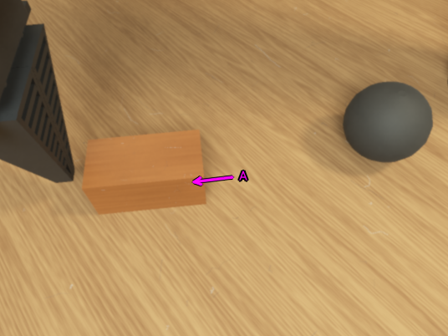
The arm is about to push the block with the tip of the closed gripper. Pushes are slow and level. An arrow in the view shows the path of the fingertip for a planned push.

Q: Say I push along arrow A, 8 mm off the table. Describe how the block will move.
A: It slides along with almost no turn.
